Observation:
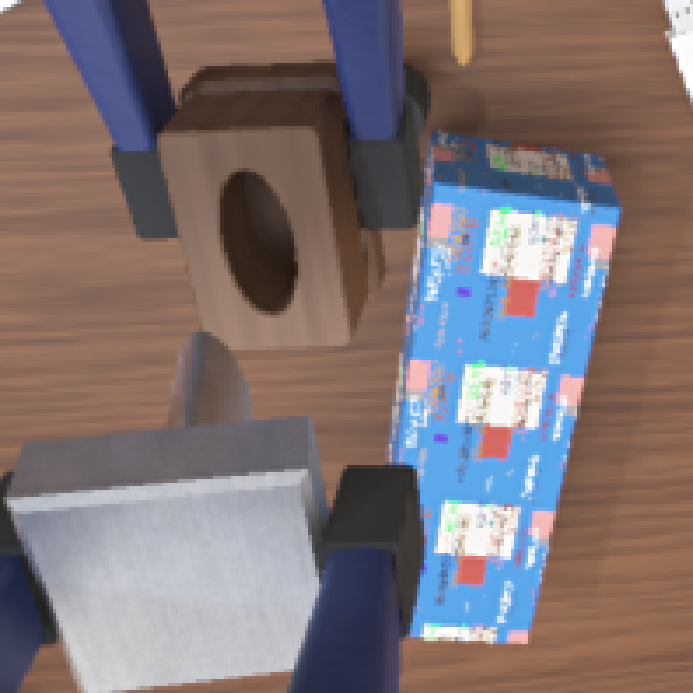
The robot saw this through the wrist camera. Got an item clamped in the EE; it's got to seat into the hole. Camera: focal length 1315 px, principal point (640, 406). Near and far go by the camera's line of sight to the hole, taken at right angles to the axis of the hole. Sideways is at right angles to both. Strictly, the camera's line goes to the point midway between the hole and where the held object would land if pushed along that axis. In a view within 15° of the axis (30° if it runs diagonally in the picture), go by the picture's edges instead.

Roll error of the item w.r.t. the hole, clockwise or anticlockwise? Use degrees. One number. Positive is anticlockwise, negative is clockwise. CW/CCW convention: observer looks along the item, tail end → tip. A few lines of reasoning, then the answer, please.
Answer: Across its tip, its midline runs from (182, 402) to (249, 396)
Matched to the hole, that would run from (182, 403) to (249, 395)
So it's rolled about 2° clockwise
Final answer: -2

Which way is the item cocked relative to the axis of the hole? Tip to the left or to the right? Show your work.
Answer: Tip at (216, 399)
30 mm back along its center line: (190, 574)
If it were straight, that would be at (140, 554)
The difference has a component of 54.2 px to the right
At about 10.18 px/mm, that's 54.2 / 10.18 = 5.3 mm
Its tail end leans asin(5.3 / 30) = 10° that way, so its tip points to the left
Final answer: left

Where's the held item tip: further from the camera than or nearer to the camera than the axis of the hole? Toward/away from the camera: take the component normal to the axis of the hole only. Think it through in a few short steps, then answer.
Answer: Tip at (216, 399), hole at (258, 245)
Gap along the axis ≈ 29.4 mm
Pushed straight in, it lands at (269, 289)
Its miss has a component of 33.9 px further from the camera
Scale that way ≈ 6.31 px/mm
Offset = 33.9 / 6.31 = 5.4 mm
Final answer: further

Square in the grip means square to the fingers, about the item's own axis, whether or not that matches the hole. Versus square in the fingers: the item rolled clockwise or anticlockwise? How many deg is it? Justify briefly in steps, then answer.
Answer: Across its tip, its midline runs from (182, 402) to (249, 396)
Square in the fingers, that would run from (182, 403) to (249, 396)
So it's rolled about 0°
Final answer: 0 degrees

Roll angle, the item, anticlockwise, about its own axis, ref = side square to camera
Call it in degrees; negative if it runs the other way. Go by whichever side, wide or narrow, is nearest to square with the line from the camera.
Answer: +17

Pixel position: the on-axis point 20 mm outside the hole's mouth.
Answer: (221, 313)

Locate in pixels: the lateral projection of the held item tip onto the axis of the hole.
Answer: (201, 351)
